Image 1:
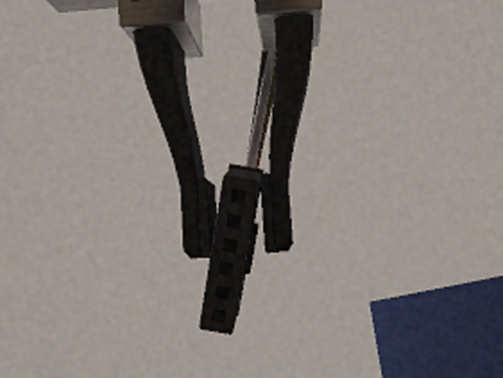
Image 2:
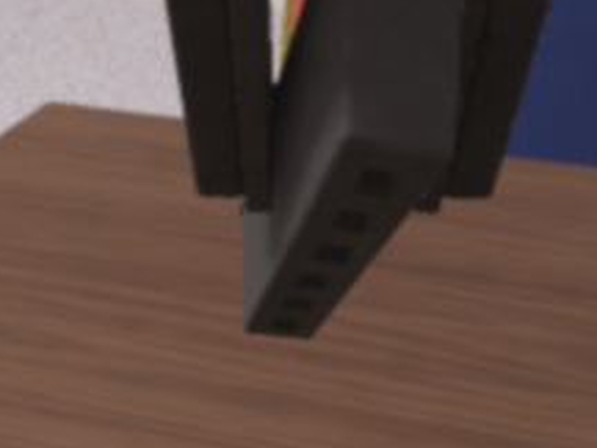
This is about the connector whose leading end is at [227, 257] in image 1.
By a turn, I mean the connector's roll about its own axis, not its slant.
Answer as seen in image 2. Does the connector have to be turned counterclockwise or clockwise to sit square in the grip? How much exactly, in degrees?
counterclockwise, 15°
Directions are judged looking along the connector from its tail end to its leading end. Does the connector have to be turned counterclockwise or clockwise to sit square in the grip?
clockwise
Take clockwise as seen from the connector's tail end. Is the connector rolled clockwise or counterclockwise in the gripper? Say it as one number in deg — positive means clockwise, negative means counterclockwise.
-15
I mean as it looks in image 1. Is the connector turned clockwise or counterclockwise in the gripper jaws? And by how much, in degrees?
clockwise, 15°
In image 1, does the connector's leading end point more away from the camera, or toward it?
toward
